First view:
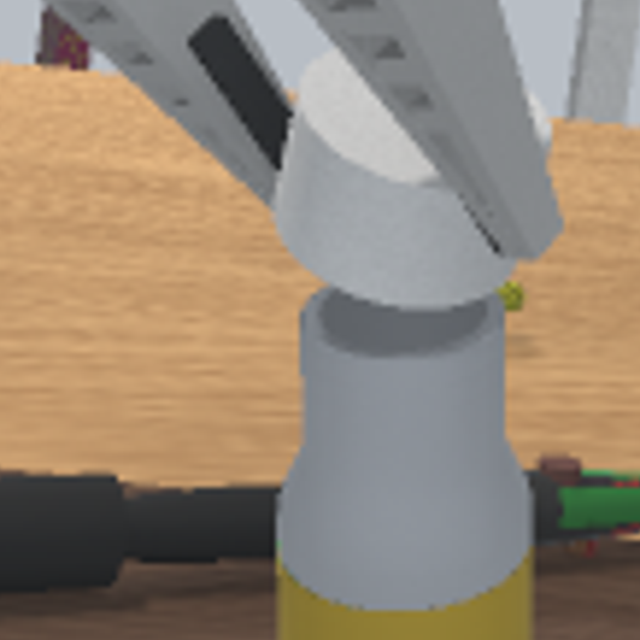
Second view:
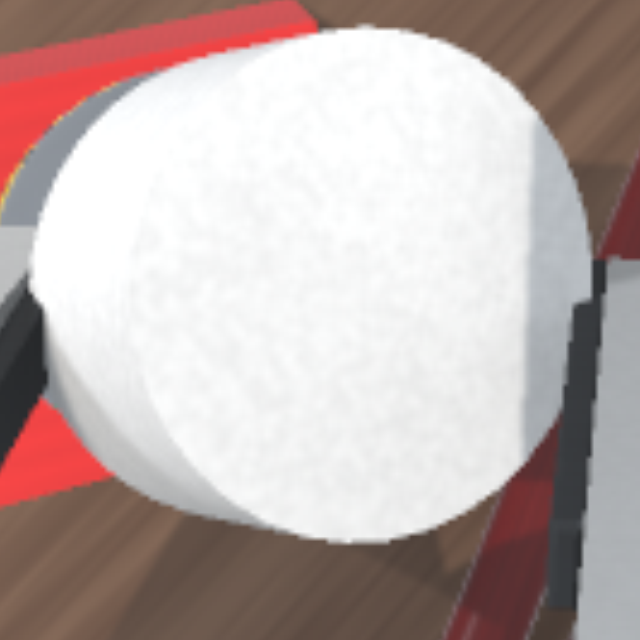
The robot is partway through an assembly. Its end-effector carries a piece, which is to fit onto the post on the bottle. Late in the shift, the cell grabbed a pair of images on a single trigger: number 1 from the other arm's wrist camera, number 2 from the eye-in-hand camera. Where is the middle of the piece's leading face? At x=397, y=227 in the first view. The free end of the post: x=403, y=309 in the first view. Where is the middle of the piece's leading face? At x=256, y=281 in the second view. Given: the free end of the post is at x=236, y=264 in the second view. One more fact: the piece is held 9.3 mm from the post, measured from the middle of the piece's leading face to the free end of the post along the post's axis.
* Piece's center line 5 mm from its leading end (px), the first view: x=407, y=186
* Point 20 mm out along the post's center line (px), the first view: x=401, y=125
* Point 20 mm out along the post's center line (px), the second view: x=283, y=270
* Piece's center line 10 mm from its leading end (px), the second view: x=339, y=280
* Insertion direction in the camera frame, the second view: [-0.33, 0.11, 0.94]
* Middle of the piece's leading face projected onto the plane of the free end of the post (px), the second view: x=236, y=277
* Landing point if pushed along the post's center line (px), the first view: x=397, y=312

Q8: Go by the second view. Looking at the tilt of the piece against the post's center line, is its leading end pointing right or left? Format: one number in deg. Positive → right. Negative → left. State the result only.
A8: -17

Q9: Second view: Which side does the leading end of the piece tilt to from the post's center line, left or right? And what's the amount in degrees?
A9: Left, 17°

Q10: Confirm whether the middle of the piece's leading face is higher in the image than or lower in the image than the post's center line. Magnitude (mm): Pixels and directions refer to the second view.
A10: Lower, 0.8 mm

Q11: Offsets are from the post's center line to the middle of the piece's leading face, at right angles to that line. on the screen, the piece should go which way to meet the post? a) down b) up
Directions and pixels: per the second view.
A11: b
